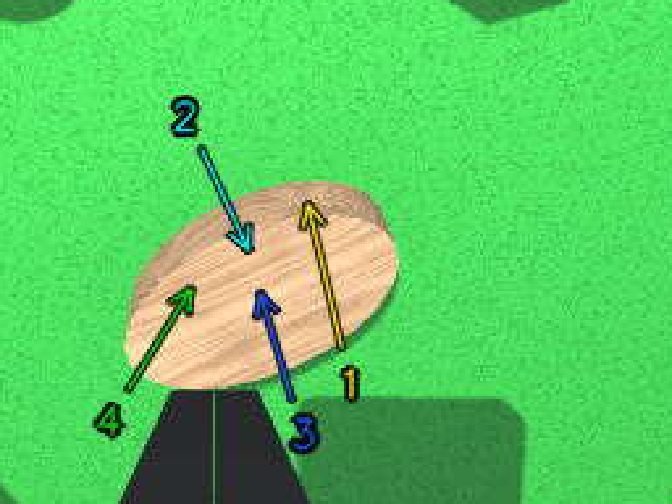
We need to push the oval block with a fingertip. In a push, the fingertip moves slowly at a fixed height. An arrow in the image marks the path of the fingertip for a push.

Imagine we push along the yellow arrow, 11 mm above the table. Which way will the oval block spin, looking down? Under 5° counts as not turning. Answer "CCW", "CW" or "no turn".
CCW
